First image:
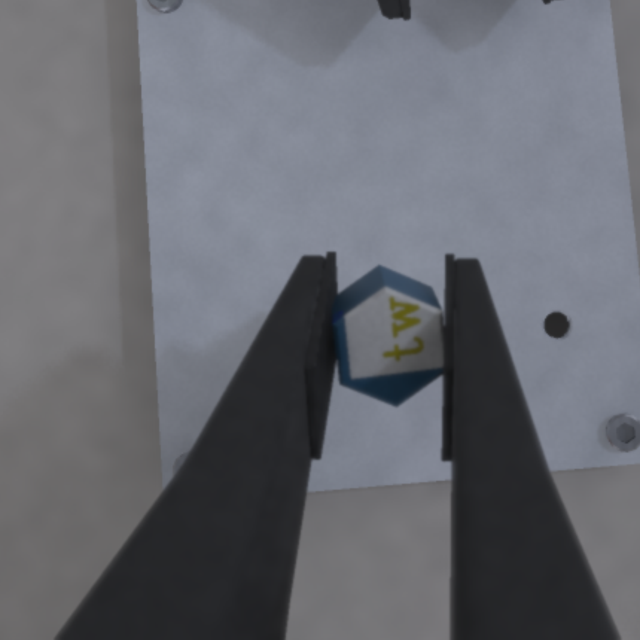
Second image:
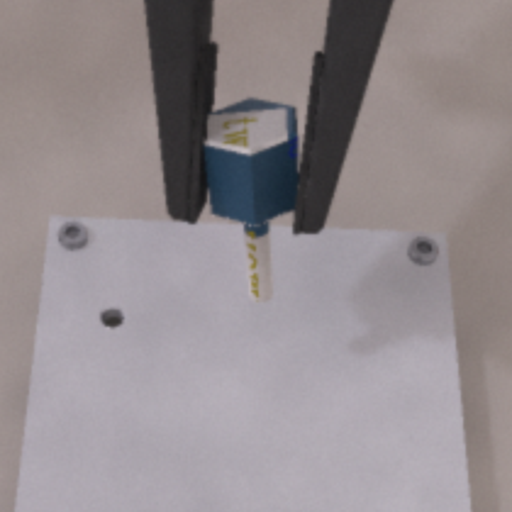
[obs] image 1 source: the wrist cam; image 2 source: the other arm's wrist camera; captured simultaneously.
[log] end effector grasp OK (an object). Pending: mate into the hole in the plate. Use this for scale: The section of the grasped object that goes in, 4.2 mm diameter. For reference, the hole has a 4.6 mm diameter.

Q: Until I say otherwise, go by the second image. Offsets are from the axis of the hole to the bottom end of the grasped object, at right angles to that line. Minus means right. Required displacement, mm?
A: 28.0 mm
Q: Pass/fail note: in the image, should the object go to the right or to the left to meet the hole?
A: To the left
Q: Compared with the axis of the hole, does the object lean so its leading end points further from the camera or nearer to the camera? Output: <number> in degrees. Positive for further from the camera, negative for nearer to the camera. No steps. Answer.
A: -17
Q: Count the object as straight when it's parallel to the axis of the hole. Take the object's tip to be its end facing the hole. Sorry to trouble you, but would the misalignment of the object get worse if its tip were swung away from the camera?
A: No
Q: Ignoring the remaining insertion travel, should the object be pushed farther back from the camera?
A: Yes.
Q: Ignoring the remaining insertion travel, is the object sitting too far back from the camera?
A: No.
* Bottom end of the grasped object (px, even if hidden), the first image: (375, 283)
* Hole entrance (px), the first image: (556, 325)
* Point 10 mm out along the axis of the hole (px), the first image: (560, 326)
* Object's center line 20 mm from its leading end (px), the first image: (384, 321)
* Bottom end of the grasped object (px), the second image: (261, 296)
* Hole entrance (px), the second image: (112, 316)
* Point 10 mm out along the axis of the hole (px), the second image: (108, 288)
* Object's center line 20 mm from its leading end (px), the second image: (254, 194)
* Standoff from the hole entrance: 22.8 mm
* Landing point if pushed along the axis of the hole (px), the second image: (250, 361)
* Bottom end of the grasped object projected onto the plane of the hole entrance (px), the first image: (390, 287)
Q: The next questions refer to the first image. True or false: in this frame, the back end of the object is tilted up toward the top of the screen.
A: False
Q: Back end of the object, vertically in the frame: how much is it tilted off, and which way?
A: 16°, down
